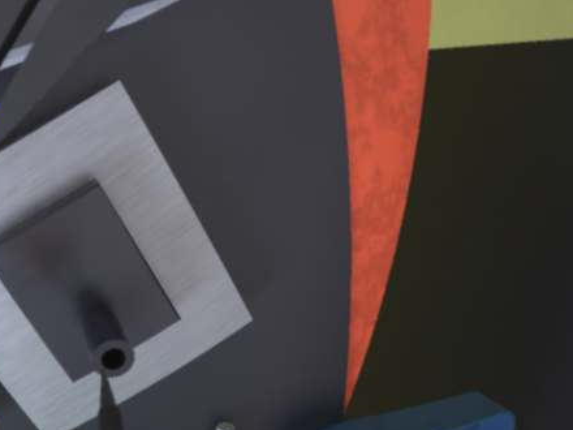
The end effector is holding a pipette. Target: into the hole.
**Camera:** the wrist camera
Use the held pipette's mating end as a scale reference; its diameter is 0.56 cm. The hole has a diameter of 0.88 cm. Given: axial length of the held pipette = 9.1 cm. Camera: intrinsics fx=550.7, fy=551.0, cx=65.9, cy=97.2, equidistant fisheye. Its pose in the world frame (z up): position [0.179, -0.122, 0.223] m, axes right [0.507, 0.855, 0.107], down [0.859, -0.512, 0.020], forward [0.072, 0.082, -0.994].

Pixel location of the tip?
[103, 370]

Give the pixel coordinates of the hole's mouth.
[113, 359]

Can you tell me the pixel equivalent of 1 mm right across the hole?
2.9

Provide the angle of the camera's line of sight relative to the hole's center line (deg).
30°

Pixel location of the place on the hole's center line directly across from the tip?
[117, 369]

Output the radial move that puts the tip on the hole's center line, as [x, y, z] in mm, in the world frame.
[2.7, 4.1, 0.0]

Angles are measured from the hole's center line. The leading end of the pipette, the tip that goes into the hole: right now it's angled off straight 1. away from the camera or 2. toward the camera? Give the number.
1

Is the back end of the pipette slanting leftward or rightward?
It slants leftward.

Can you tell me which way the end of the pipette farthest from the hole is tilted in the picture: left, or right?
Left

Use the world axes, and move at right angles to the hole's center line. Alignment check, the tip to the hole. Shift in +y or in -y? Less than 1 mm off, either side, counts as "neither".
+y

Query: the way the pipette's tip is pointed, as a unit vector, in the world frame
[0.07, 0.08, -0.99]

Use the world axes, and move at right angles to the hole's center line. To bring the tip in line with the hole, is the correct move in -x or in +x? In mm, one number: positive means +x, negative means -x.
2.7

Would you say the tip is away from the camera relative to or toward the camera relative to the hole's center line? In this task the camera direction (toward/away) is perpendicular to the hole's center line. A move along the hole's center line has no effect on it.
Toward

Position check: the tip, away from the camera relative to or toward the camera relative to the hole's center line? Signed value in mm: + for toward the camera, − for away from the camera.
1.8

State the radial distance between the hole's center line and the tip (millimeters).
4.9 mm
